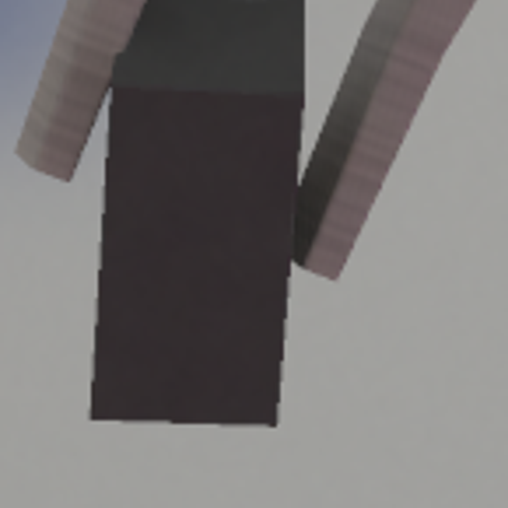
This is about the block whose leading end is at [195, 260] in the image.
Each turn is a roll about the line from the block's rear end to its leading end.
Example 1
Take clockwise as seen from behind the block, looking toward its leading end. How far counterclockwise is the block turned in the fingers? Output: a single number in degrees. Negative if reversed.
-21

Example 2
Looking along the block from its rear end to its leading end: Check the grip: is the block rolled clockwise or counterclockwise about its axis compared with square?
Clockwise

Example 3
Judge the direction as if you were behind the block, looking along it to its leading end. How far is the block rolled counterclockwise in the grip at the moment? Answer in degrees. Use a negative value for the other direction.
-21
